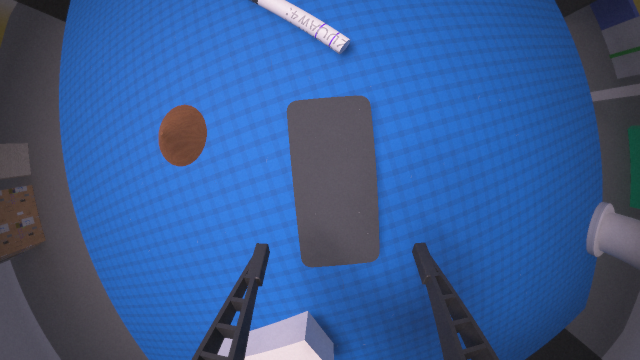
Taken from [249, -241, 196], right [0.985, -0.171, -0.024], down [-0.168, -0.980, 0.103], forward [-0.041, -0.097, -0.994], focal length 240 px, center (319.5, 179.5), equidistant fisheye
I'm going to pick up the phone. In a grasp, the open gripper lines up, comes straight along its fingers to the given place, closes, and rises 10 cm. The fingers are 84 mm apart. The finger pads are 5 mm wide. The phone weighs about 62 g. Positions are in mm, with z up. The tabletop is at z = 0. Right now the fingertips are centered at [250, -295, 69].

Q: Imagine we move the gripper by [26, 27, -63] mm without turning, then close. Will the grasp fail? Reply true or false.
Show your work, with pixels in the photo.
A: Open fingertips: [311, 182] and [412, 183]
Their height above the table: 7 mm
Way in: a finger hits the phone at [309, 188].
Answer: true
